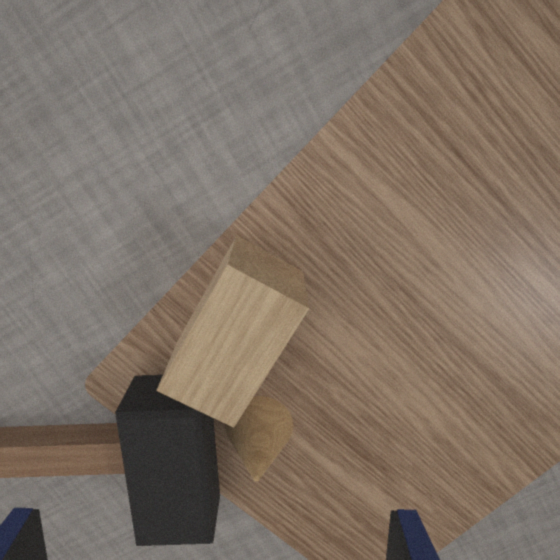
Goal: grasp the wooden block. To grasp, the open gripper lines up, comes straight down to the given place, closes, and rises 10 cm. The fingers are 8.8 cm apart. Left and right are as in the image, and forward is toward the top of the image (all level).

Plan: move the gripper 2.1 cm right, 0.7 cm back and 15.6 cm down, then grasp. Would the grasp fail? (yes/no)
yes
